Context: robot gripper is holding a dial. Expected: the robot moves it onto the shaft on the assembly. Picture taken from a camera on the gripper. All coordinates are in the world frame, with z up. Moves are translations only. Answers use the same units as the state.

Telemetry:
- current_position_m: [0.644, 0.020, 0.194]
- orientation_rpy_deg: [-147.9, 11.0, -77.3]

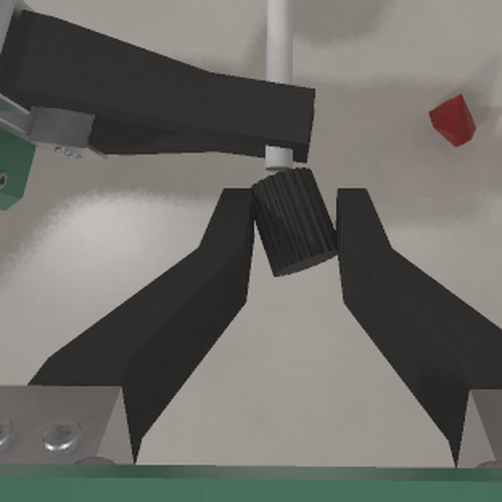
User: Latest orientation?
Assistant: [-147.9, 11.0, -77.3]

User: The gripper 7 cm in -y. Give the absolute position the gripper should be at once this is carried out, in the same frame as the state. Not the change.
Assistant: [0.644, -0.050, 0.194]
